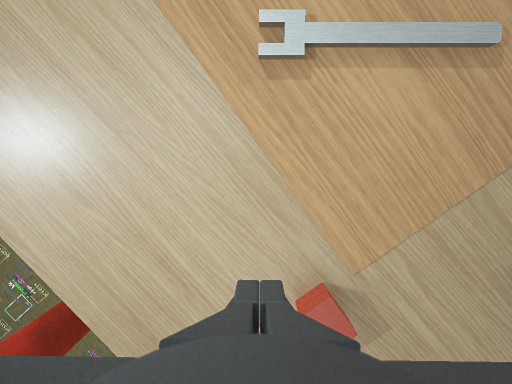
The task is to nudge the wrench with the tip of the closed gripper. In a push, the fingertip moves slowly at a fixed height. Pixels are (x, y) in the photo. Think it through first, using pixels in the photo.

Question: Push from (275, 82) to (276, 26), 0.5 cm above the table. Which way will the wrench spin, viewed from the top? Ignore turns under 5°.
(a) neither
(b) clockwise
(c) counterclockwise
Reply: Center of mass: (366, 35)
Looking along the push, its line passes 7.4 cm left of the center of mass.
Pushing on the left turns it clockwise.
Answer: b
